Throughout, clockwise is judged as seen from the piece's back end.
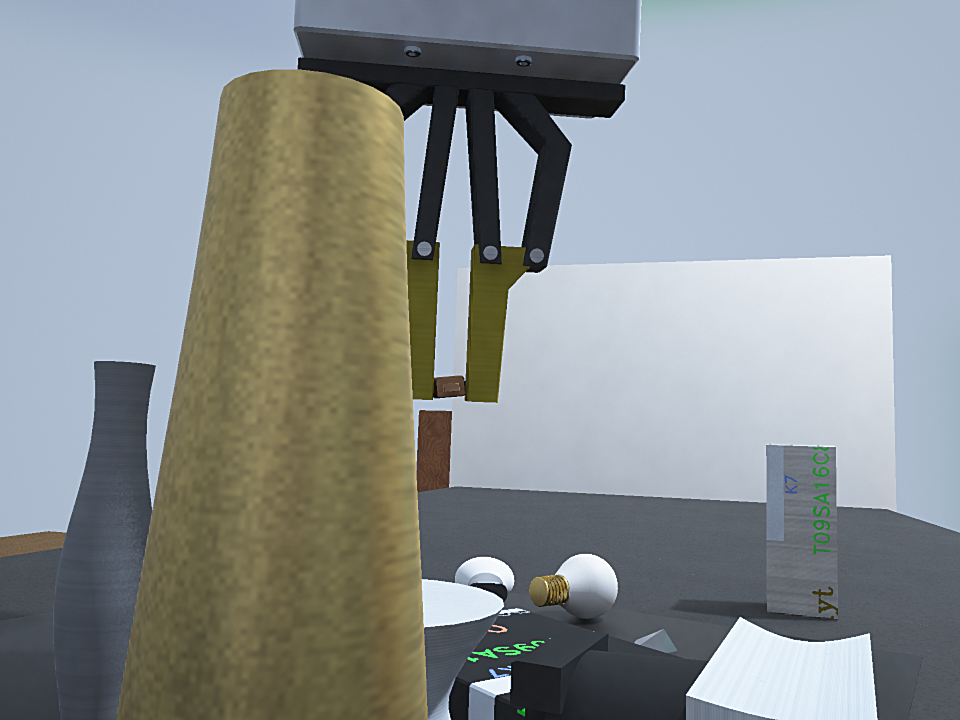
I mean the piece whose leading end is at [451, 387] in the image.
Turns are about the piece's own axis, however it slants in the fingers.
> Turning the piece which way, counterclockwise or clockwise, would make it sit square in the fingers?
counterclockwise
